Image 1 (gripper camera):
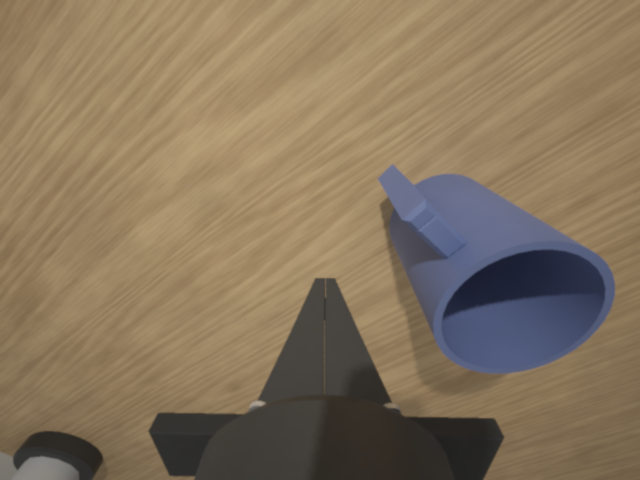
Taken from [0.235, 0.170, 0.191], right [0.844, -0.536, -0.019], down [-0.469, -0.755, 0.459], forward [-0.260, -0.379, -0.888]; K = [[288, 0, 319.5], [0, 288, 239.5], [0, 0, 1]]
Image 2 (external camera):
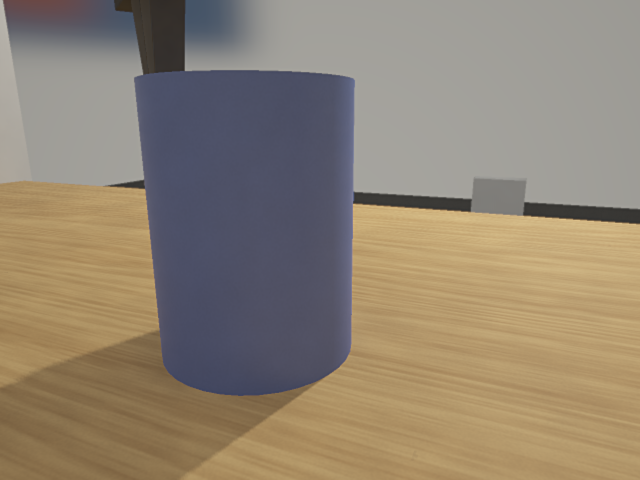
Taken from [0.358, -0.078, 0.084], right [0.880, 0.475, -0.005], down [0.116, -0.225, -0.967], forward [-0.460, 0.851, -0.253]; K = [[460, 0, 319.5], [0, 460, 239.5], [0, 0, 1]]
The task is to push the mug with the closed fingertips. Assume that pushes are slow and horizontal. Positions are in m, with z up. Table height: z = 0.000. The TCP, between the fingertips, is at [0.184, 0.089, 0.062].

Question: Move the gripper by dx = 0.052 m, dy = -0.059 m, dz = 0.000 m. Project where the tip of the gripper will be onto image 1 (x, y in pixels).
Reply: [454, 318]

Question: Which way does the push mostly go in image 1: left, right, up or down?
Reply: right

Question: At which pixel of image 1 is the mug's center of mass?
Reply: [458, 246]

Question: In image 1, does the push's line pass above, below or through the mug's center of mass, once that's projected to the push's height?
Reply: Below it

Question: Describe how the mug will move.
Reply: It slides, and turns counterclockwise by about 30° (seen from above).
